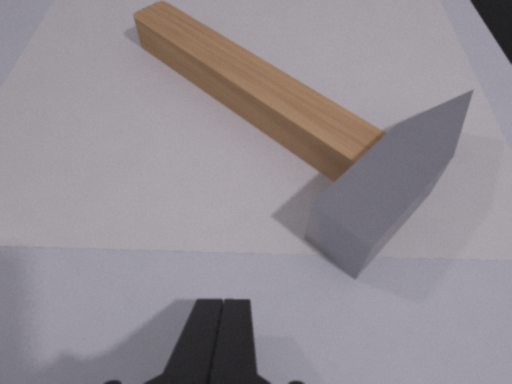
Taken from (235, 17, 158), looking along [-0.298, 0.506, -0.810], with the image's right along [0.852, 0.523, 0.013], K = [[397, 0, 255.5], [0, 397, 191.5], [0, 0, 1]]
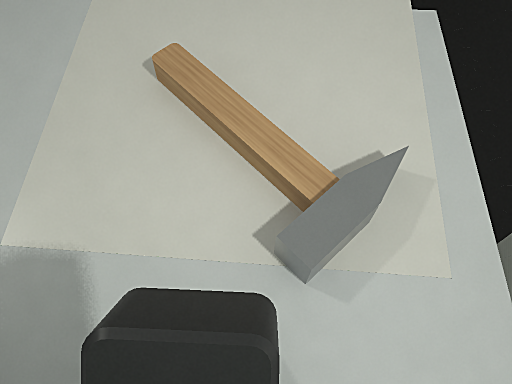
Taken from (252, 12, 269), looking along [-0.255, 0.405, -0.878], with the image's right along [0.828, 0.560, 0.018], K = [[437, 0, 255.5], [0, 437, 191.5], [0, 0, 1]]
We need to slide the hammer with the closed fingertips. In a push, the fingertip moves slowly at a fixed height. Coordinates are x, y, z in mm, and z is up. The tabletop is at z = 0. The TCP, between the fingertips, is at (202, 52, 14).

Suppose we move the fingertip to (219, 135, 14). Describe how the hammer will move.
It slides along with almost no turn.
